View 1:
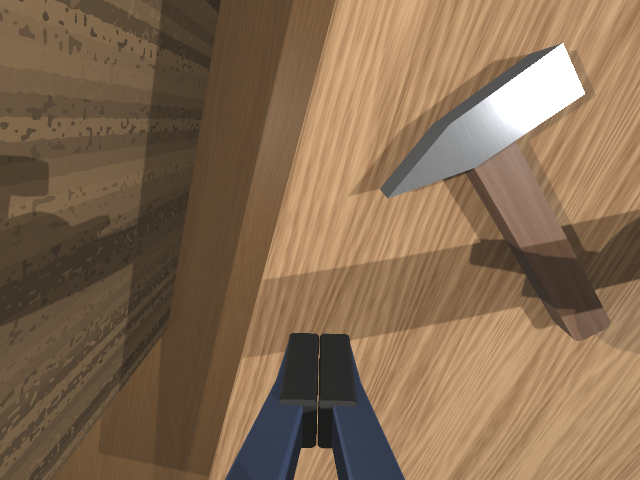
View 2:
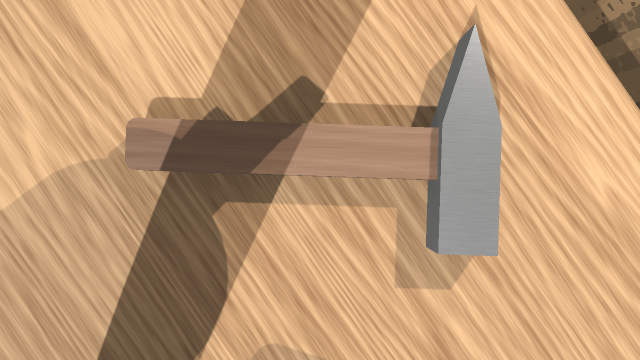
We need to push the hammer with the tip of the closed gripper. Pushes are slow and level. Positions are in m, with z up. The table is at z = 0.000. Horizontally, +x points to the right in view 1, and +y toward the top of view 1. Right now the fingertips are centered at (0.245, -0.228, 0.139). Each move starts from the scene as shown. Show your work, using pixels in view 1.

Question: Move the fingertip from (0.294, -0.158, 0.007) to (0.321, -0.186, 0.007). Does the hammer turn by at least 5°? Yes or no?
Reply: Center of mass: (486, 136)
Path: (399, 125) to (436, 169)
Looking along the push, its line passes 0.033 m right of the center of mass.
Pushing on the right turns it counterclockwise.
Answer: Yes

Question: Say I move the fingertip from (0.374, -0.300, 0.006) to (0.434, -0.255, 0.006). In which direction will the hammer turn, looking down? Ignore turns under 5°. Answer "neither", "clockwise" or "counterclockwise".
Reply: Center of mass: (486, 136)
Path: (486, 316) to (578, 265)
Looking along the push, its line passes 0.125 m right of the center of mass.
Pushing on the right turns it counterclockwise.
Answer: counterclockwise
